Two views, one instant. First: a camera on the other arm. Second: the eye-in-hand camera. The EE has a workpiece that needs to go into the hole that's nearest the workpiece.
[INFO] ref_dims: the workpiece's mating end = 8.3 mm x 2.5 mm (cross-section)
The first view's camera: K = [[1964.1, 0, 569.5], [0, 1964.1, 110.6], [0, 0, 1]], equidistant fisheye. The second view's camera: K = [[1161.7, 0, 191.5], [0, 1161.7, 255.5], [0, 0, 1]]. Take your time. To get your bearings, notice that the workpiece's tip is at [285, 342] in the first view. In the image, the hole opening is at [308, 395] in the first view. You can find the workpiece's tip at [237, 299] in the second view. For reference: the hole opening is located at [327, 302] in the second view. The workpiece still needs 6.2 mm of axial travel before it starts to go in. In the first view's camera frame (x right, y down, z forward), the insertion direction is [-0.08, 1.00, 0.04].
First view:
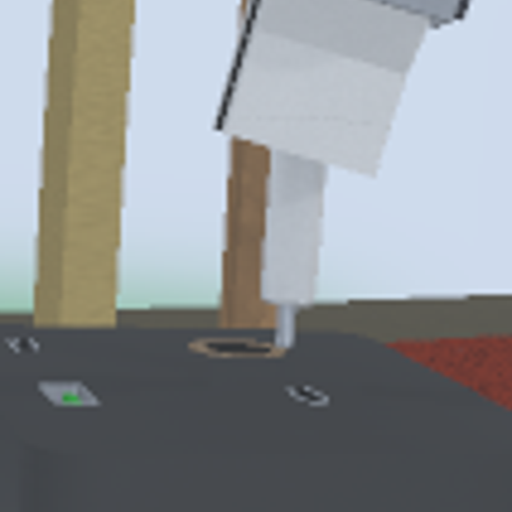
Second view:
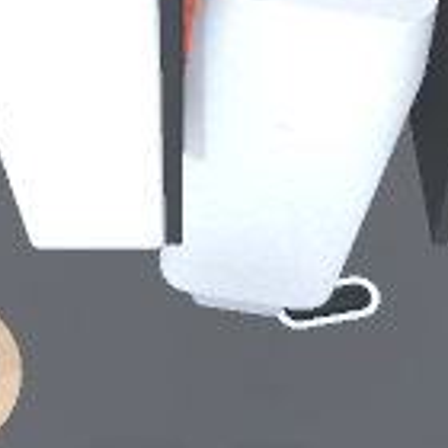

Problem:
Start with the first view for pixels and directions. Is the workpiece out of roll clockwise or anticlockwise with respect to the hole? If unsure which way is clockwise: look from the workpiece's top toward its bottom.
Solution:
Clockwise
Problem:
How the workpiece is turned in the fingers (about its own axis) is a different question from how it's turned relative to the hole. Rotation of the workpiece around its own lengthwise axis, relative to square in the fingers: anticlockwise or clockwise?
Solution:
Clockwise
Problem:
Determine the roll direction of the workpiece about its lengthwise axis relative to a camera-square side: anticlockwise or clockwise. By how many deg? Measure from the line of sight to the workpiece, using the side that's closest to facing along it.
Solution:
Can't tell exactly from this view: somewhere between 24.0 degrees clockwise and 17.0 degrees anticlockwise. I'd look again from closer, or from another side.
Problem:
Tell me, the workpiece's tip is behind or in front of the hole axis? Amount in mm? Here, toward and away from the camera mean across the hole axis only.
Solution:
Behind, 8.8 mm
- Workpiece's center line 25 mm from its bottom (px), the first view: [297, 178]
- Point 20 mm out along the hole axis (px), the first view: [316, 261]
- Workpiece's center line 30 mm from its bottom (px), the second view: [293, 93]
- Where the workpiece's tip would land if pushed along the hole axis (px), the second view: [232, 329]
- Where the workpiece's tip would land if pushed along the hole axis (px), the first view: [282, 382]
